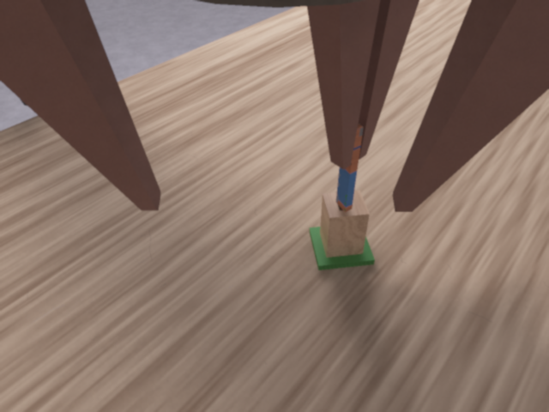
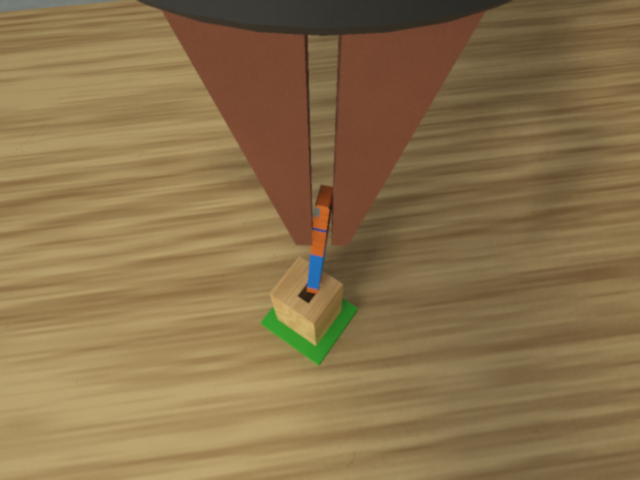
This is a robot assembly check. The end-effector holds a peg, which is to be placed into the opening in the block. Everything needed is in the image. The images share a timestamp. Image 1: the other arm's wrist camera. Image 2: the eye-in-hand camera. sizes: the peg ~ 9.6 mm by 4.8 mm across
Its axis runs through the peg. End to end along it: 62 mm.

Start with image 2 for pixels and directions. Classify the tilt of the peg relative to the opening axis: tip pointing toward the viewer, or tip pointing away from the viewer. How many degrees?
toward, 4°

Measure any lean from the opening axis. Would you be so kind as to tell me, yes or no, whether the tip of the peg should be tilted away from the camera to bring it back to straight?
Yes

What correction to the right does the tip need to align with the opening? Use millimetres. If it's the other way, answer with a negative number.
-2

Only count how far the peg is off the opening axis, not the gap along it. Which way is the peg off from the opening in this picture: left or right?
right

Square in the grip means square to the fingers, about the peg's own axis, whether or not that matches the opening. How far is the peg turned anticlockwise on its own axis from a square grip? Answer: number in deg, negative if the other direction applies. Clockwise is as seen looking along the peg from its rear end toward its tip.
-12

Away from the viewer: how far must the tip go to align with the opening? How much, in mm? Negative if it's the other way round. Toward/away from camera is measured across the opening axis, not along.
-2

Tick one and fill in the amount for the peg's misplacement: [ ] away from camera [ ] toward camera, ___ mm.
Away from camera, 2 mm

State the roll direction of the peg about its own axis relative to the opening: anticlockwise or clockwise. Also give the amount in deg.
anticlockwise, 23°

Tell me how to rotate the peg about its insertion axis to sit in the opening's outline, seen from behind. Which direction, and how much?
Clockwise, 23 degrees
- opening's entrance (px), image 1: [342, 204]
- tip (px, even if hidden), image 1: [343, 206]
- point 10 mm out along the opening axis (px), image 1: [343, 191]
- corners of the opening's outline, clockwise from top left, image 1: [335, 198], [345, 197], [349, 209], [339, 210]
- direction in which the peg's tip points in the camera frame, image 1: [0.05, 0.66, 0.75]
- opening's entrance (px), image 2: [310, 290]
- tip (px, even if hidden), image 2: [314, 283]
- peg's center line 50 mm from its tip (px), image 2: [322, 217]
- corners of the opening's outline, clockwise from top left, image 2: [311, 277], [323, 284], [308, 303], [297, 296]
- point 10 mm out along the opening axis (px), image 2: [309, 281]
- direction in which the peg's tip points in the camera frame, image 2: [-0.07, 0.54, 0.84]
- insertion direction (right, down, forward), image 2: [0.02, 0.48, 0.88]
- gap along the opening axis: 1 mm
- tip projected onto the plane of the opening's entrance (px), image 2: [314, 284]
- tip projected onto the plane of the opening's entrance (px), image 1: [343, 207]

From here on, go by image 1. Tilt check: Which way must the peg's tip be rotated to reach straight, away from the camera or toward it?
The tip must be rotated 6° toward the camera.

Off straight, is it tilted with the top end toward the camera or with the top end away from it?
Top toward
